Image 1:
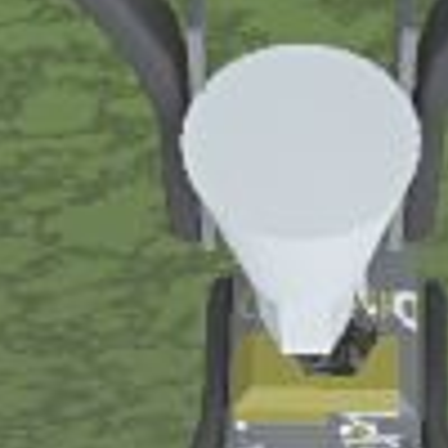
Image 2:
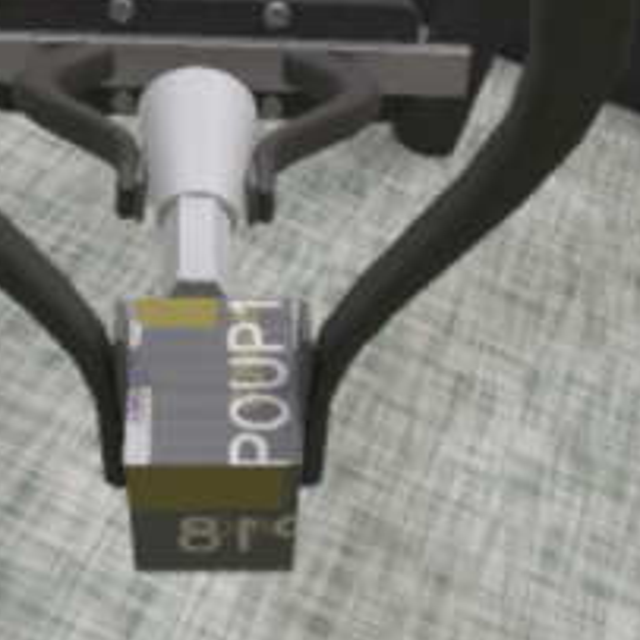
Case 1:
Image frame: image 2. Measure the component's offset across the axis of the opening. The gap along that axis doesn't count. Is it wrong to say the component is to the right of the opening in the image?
Yes
